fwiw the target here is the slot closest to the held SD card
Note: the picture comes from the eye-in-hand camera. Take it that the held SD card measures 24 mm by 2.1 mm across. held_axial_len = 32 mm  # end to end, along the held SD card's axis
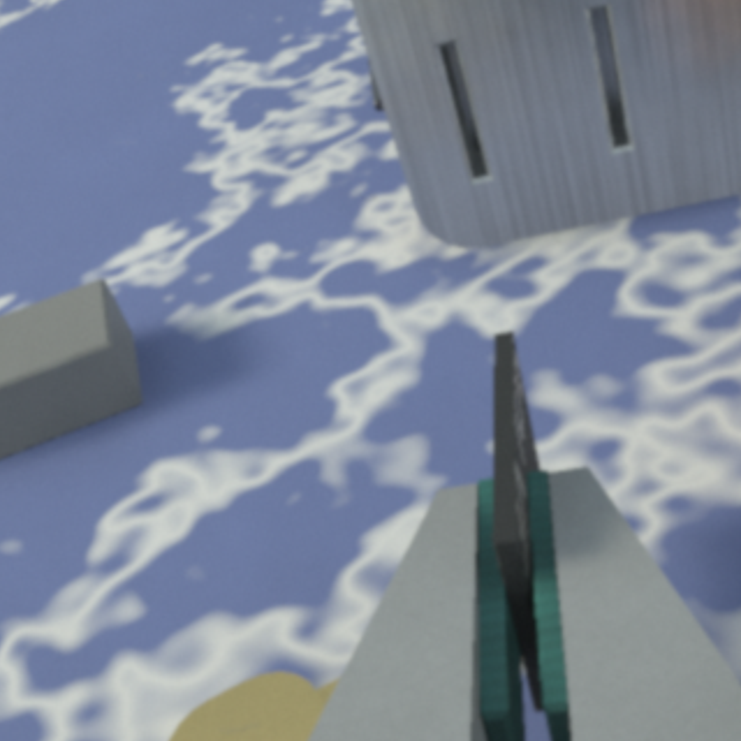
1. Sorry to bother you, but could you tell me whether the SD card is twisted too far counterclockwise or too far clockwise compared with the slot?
Clockwise
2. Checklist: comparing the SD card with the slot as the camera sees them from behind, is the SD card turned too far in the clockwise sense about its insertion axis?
Yes
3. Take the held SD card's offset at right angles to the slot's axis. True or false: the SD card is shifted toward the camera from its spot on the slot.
False
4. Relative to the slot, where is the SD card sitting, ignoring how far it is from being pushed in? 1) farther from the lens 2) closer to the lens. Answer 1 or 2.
1
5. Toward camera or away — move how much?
2.0 mm toward the camera.
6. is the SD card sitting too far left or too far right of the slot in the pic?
too far right
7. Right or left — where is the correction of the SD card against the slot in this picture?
Left
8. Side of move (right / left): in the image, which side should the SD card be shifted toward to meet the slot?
Left
